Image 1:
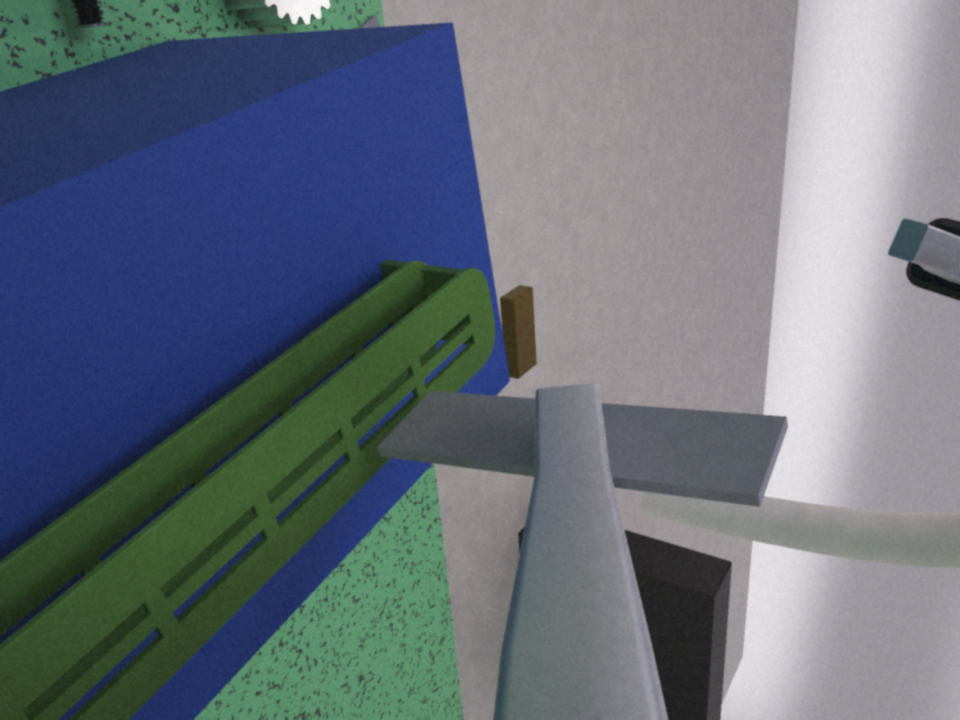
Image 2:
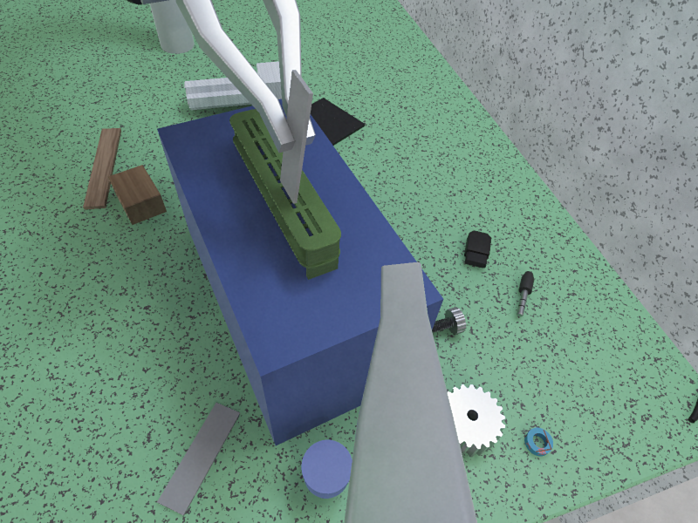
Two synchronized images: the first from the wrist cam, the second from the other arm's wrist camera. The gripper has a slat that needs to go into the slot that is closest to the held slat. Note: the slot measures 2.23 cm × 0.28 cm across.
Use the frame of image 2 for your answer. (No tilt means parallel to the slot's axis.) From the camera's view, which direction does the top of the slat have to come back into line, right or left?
Left

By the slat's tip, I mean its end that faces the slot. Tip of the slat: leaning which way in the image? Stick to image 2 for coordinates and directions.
Left
